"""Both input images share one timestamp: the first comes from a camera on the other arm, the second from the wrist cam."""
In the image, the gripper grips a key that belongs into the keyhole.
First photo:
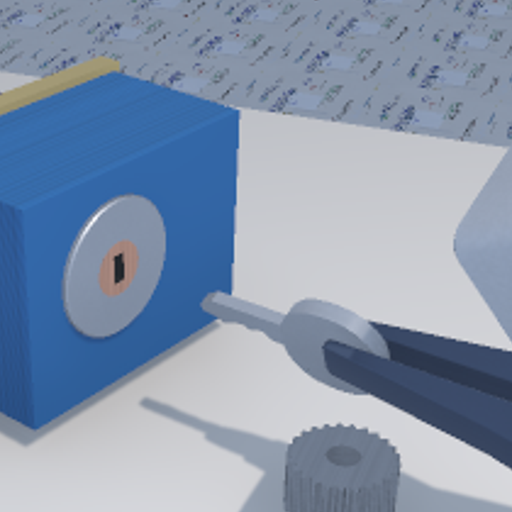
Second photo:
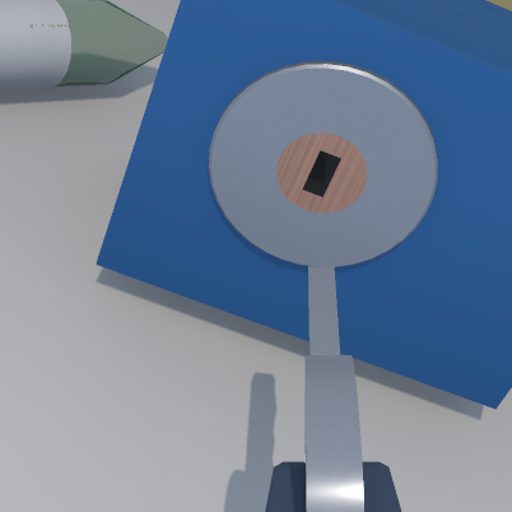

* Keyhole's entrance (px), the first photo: x=118, y=268
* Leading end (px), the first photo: x=205, y=301
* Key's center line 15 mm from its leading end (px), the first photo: x=269, y=324
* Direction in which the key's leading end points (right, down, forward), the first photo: [-0.81, -0.33, 0.48]
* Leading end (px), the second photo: x=320, y=272
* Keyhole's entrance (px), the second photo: x=321, y=174
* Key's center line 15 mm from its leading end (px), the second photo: x=324, y=369
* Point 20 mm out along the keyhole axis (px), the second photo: x=312, y=257
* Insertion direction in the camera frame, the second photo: [0.09, -0.47, 0.88]
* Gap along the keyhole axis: 21.9 mm
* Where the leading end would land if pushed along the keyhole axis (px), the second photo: x=329, y=178
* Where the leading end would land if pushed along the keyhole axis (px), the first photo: x=122, y=267
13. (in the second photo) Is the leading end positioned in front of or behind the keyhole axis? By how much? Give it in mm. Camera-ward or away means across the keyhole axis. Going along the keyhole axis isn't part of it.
0.6 mm behind
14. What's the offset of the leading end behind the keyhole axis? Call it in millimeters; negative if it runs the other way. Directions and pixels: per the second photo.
0.6
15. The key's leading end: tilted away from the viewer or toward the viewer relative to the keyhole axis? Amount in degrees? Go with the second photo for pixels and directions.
1° toward
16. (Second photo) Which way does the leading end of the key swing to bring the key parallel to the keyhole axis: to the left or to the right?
Right
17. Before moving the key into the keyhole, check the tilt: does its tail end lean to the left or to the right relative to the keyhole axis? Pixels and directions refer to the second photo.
Right
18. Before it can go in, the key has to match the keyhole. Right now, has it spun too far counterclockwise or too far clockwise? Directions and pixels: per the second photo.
counterclockwise
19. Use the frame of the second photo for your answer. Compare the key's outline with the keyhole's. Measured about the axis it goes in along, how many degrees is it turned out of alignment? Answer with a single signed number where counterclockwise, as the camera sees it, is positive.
+22 degrees
